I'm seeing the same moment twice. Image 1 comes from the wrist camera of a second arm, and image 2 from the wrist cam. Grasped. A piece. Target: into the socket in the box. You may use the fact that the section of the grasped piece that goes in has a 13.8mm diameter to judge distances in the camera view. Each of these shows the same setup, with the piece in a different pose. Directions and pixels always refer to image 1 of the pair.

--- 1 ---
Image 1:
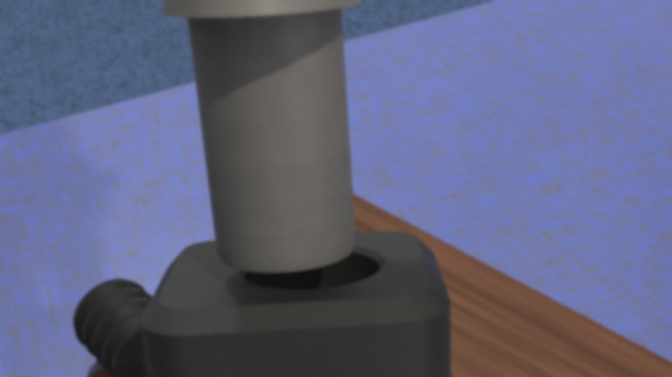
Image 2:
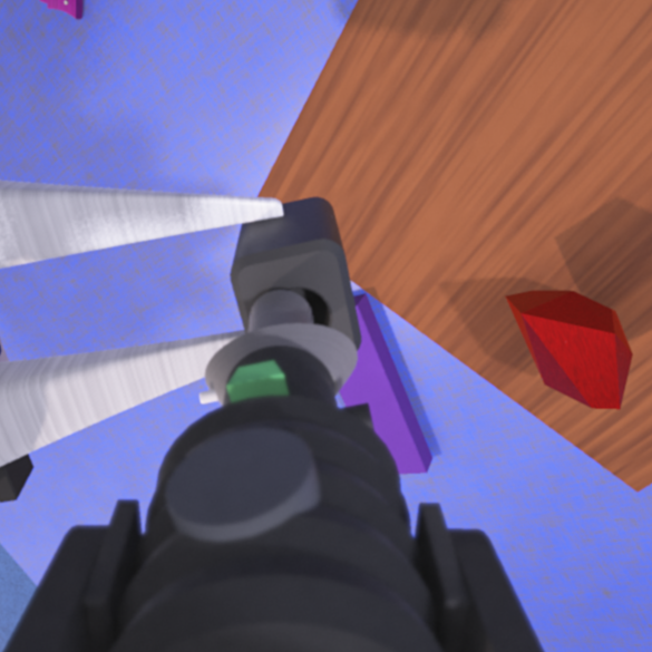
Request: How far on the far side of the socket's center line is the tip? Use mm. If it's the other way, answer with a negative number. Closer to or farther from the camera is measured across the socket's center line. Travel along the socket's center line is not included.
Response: -3.4
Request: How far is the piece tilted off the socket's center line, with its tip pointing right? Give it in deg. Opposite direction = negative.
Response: 0
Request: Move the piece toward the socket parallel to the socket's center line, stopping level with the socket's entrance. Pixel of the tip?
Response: [289, 276]

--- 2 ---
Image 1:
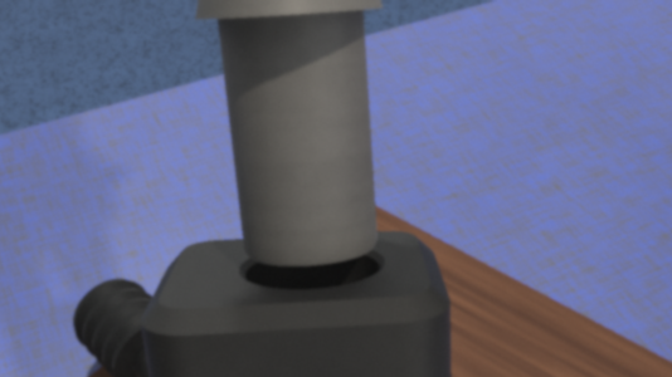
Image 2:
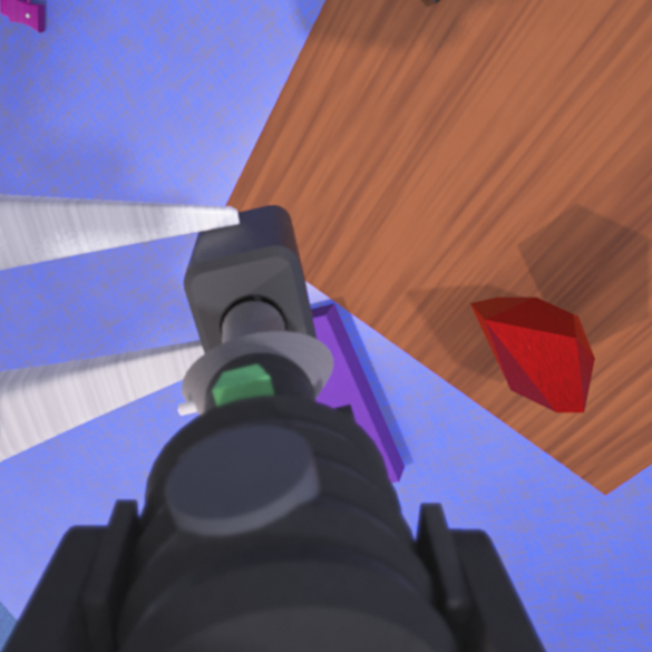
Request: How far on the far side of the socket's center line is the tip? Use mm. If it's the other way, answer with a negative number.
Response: -0.1
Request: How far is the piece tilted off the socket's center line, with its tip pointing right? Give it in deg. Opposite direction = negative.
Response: 1
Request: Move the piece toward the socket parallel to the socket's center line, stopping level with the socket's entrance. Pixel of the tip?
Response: [312, 265]

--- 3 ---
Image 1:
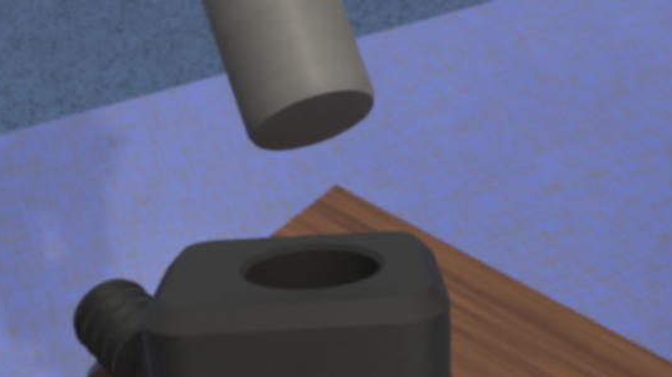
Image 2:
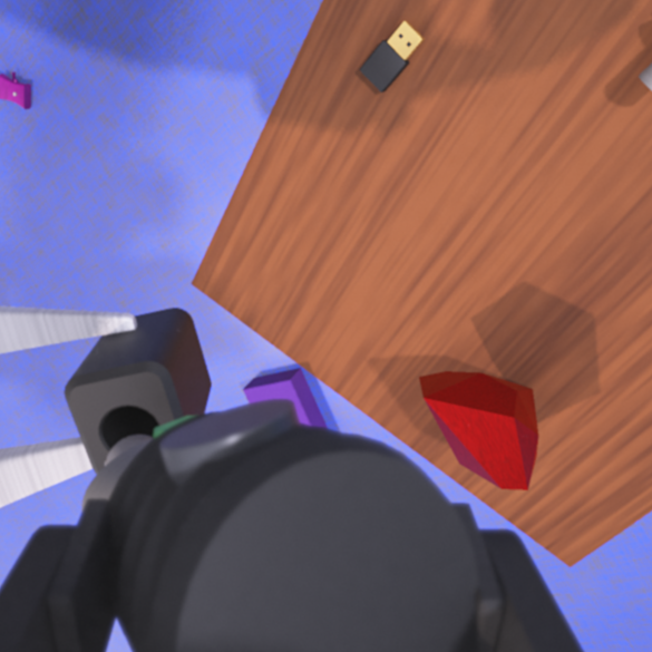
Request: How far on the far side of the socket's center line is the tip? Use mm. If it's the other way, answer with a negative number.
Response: 4.3
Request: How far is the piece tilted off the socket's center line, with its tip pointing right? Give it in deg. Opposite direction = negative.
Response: 14
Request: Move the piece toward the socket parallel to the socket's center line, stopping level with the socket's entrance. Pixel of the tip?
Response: [322, 251]
